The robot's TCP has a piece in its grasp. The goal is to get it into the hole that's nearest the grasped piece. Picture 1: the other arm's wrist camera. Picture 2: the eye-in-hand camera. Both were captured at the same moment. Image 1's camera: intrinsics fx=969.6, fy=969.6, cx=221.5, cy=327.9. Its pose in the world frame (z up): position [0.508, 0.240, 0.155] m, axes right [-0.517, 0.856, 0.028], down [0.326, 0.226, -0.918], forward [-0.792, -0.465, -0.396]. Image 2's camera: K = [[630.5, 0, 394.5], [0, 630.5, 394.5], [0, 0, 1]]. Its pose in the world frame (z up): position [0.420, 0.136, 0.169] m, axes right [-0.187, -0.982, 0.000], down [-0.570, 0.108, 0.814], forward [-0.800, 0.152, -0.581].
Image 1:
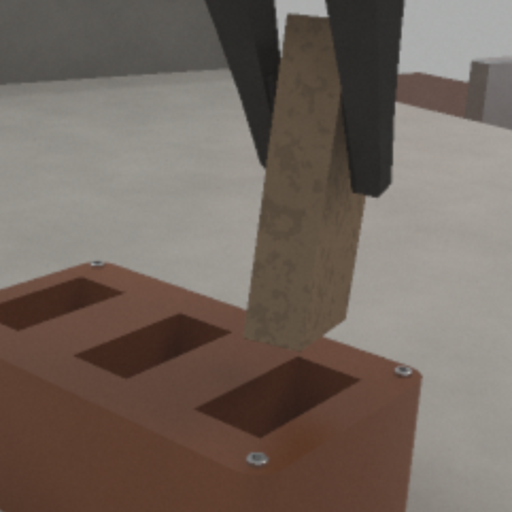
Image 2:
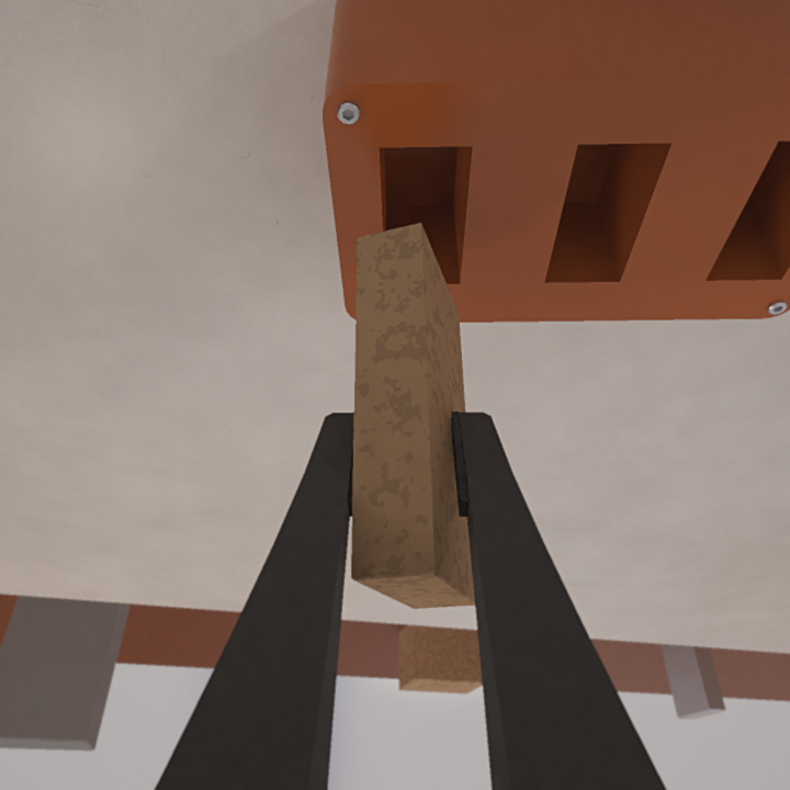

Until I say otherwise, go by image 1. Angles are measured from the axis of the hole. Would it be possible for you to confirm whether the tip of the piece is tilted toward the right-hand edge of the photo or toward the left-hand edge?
It is tilted toward the left-hand edge.

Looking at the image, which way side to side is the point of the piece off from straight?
Left

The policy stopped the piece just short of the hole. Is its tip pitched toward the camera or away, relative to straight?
Its tip is pitched toward the camera.

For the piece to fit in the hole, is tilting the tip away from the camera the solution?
Yes

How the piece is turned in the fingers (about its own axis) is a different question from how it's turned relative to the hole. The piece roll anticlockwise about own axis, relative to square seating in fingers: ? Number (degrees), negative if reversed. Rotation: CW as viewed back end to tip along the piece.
+16.7

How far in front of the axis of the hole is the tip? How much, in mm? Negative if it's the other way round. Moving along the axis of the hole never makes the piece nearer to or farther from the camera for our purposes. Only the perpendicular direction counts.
+0.9

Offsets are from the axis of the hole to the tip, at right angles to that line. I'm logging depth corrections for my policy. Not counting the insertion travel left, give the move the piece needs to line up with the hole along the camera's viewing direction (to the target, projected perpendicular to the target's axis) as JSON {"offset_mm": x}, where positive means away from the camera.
{"offset_mm": 0.9}

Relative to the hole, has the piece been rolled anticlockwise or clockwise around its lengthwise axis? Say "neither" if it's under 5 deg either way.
Anticlockwise

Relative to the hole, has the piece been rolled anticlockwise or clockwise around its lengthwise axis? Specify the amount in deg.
Anticlockwise, 16.8 deg
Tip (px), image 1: (297, 329)
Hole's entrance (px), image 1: (280, 393)
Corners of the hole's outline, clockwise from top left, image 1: (193, 409), (297, 356), (361, 379), (260, 438)
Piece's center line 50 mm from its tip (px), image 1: (330, 110)
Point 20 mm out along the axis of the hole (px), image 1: (285, 317)
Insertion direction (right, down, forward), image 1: [-0.03, 0.92, 0.40]
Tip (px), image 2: (412, 278)
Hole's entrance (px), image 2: (424, 223)
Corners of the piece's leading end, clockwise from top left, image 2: (357, 236), (421, 221), (458, 313), (406, 323)
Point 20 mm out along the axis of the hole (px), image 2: (426, 282)
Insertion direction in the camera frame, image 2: [0.00, -0.81, 0.58]
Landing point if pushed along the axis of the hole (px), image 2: (411, 226)
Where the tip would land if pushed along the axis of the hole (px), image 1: (292, 396)
